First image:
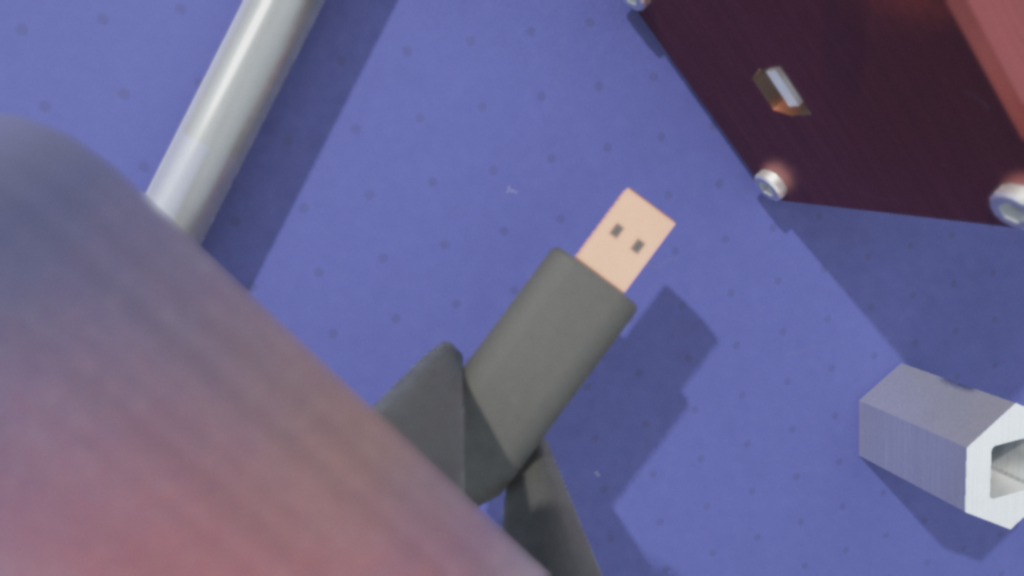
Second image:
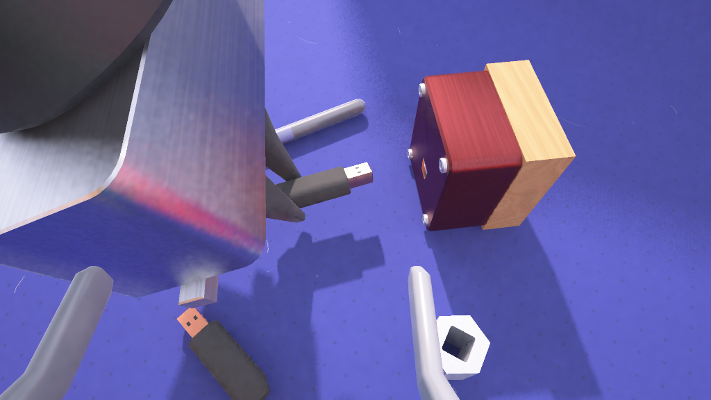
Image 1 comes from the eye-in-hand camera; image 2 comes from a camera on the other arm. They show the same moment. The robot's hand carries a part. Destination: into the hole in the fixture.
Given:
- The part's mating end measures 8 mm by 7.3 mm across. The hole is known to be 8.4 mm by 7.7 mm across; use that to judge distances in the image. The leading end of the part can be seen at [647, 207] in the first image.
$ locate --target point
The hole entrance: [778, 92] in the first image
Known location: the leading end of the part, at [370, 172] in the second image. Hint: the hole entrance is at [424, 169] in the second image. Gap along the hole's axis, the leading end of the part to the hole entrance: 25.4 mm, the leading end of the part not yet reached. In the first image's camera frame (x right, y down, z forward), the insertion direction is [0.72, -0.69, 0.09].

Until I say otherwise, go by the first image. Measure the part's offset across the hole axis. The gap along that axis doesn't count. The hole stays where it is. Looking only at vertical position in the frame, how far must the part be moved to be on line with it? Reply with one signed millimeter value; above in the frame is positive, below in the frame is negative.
-1 mm
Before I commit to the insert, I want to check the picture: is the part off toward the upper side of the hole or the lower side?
It's off toward the upper side in the picture.
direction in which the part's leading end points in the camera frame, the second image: [0.95, -0.28, 0.12]
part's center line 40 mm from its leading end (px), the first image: [475, 438]
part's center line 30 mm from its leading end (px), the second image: [309, 190]
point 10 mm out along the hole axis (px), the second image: [403, 171]
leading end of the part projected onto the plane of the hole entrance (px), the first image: [773, 84]
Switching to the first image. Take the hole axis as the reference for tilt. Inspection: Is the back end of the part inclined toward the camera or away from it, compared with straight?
The back end is inclined 6° away from the camera.
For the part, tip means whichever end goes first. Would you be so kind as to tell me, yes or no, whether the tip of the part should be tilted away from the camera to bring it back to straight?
Yes
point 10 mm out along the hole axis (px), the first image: [730, 139]
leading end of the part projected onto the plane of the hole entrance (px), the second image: [423, 167]
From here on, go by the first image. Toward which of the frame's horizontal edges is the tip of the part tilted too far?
Toward the top edge
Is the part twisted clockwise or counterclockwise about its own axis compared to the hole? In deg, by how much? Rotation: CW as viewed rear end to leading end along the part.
counterclockwise, 19 degrees
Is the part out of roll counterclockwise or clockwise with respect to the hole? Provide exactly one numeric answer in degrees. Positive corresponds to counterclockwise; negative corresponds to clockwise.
19
